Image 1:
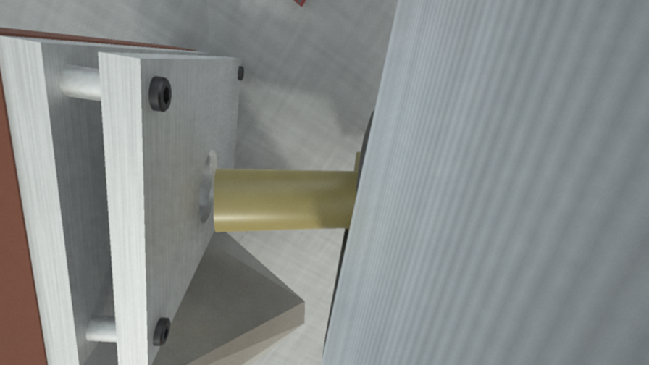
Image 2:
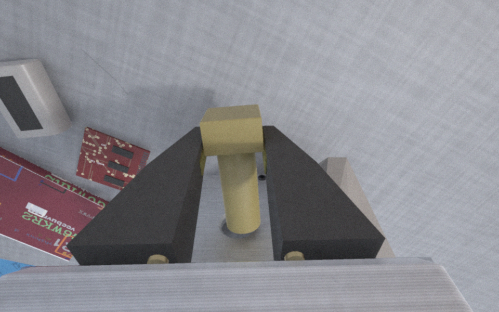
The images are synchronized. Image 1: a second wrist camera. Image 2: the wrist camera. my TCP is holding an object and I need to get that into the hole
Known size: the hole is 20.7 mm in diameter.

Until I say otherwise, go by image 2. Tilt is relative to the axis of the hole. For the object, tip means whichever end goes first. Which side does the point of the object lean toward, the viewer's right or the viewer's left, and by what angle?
The viewer's right, 4°

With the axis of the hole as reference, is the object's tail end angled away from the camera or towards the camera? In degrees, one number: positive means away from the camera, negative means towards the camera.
8

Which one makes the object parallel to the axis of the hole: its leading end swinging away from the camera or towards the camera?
away

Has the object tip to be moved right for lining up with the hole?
no

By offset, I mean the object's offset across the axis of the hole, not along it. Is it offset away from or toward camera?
Toward

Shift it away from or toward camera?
Away
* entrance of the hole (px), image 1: (209, 186)
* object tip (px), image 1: (216, 200)
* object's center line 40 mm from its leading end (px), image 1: (336, 199)
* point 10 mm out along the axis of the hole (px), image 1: (240, 190)
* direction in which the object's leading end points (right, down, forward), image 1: [-0.97, -0.01, -0.24]
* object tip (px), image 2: (243, 222)
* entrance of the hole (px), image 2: (238, 223)
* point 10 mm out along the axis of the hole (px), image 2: (237, 210)
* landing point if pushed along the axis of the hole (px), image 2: (243, 225)
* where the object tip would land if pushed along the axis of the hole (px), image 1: (206, 199)

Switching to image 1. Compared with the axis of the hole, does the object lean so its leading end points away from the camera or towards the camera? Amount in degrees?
towards, 6°

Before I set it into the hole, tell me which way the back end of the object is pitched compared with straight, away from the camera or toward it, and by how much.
Away from the camera by 6°
